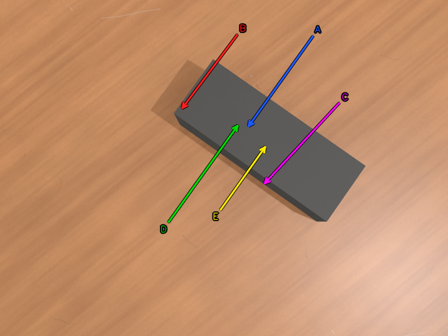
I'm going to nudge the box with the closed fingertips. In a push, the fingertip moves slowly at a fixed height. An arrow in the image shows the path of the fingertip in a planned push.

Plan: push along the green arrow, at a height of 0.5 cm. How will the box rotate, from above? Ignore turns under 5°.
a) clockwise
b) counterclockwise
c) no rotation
a
